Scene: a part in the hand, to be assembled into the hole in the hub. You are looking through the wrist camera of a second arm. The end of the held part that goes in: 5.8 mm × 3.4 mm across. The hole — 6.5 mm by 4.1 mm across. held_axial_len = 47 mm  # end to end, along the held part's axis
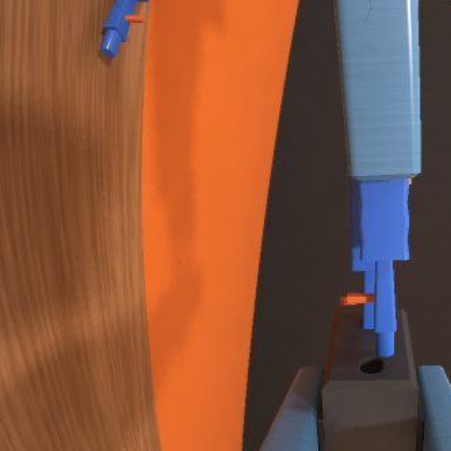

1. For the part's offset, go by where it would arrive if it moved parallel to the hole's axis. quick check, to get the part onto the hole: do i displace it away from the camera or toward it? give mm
toward the camera, 2 mm
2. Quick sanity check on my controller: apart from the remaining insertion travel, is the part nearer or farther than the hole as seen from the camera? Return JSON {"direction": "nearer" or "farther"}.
{"direction": "farther"}
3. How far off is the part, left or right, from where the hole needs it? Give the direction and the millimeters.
3 mm right
